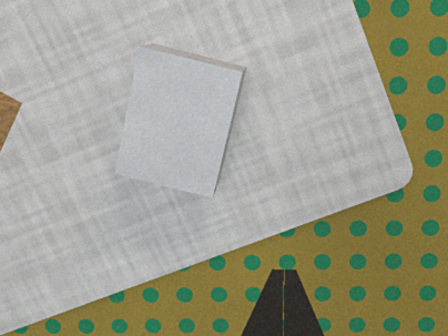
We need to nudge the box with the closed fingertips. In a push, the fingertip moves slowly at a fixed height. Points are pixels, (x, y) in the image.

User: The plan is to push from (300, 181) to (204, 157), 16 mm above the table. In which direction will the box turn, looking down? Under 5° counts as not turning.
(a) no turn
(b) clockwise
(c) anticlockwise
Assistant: b

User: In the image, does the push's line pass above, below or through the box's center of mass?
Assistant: Below it

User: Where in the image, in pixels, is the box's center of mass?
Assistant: (182, 119)

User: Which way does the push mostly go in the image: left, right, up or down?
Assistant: left
